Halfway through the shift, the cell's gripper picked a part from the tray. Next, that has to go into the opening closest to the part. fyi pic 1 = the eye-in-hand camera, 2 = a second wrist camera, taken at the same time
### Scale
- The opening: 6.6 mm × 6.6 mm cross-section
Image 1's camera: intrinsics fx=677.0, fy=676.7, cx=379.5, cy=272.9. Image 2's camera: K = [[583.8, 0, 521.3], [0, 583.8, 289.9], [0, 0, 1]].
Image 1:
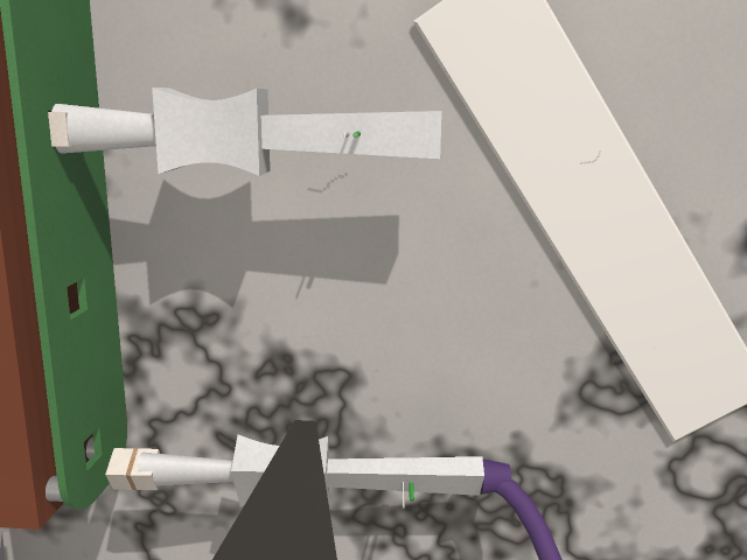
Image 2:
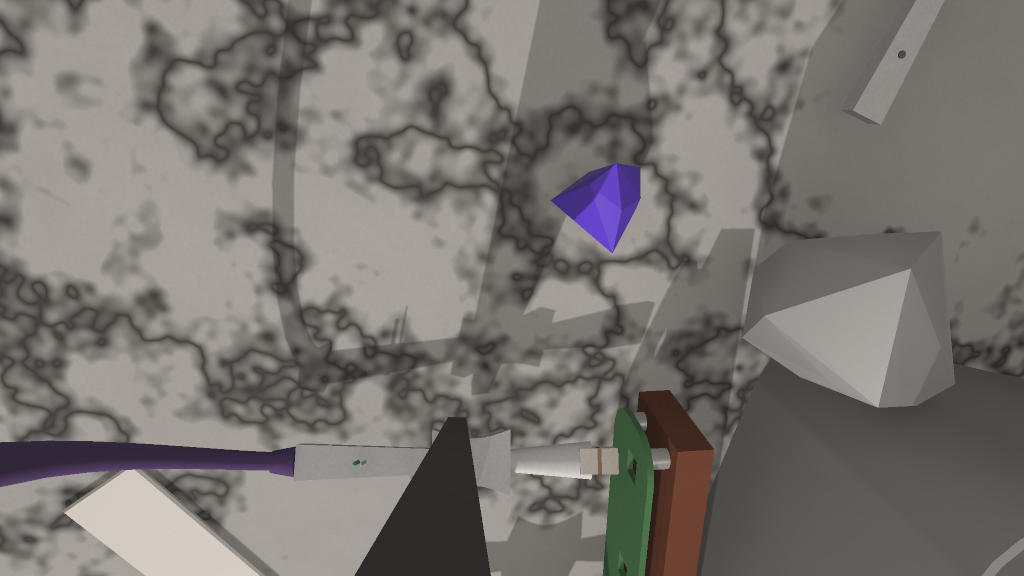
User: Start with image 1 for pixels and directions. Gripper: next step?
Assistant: Tilt the part's back end 4.5° to the near side, pivoting on its tip. Roll it 30.1° clockwise, as seen from its back end. Move the part 3.9 mm toward the top of the picture. Then push it straight in.

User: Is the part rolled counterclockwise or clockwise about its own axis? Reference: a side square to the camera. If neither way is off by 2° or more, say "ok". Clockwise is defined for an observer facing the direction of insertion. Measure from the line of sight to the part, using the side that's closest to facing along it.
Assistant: clockwise

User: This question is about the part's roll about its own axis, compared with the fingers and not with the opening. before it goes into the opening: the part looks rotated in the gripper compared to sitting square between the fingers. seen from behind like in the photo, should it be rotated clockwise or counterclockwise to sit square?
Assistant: clockwise

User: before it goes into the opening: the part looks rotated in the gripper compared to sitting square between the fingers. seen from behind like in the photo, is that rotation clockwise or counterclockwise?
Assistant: counterclockwise

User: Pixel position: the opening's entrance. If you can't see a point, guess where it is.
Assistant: [93, 448]

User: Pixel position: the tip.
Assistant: [113, 468]

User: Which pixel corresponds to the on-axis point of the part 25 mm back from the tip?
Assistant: [231, 471]

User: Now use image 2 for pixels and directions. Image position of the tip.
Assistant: [615, 460]

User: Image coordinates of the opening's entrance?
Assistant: [631, 466]

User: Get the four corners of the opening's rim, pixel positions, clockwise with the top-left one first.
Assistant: [628, 448], [636, 463], [634, 485], [626, 469]

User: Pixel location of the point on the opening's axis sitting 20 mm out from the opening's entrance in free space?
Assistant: [554, 471]

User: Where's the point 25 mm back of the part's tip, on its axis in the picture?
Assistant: [515, 460]

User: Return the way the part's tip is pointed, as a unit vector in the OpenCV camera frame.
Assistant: [1.00, 0.01, 0.06]

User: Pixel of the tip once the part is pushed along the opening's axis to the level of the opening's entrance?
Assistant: [634, 458]

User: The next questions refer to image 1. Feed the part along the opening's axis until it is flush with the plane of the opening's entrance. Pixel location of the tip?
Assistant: [90, 467]

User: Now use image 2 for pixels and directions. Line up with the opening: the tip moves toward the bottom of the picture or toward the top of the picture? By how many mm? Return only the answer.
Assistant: 1.8 mm down

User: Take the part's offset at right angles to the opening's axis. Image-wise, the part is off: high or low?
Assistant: High
